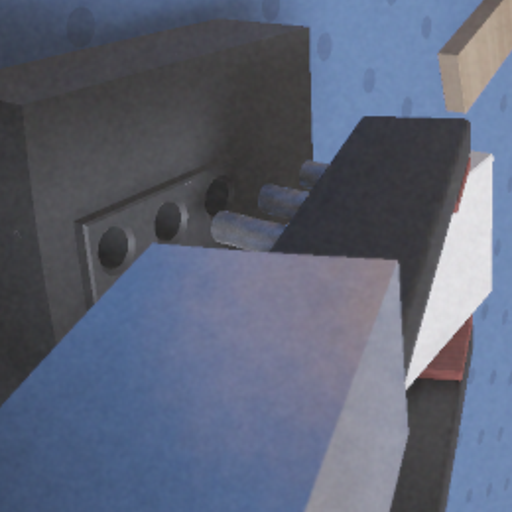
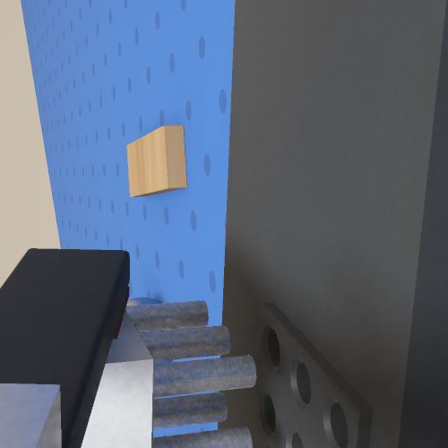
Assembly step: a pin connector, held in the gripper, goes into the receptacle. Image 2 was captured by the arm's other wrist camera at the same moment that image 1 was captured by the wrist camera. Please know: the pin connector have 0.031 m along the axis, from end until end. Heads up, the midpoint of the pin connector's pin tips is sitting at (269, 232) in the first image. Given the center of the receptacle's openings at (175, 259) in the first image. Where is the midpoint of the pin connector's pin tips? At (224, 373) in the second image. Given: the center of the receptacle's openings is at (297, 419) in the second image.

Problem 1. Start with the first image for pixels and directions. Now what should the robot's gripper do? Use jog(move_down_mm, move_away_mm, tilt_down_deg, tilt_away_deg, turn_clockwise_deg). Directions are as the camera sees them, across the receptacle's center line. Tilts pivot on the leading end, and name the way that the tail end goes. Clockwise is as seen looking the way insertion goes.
jog(7.7, -14.2, -1, -1, 3)
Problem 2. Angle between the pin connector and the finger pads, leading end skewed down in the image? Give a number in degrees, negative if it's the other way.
-1
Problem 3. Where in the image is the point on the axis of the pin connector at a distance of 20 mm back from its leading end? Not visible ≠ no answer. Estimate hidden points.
(377, 258)
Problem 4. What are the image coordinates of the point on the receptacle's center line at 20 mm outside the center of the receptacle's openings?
(282, 288)
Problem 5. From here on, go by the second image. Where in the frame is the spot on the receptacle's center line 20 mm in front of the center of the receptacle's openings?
(170, 436)
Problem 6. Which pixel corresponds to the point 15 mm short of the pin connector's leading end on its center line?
(136, 382)
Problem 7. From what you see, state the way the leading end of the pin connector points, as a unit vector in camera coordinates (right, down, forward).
[0.96, -0.03, 0.29]
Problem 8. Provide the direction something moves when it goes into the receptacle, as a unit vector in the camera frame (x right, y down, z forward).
[0.96, -0.05, 0.28]
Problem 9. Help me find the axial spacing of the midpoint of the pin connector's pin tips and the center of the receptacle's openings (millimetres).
6.3
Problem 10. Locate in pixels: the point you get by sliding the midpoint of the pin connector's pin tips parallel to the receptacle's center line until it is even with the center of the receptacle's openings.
(260, 369)
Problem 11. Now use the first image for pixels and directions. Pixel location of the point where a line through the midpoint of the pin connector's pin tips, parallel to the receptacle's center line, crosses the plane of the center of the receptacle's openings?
(238, 225)
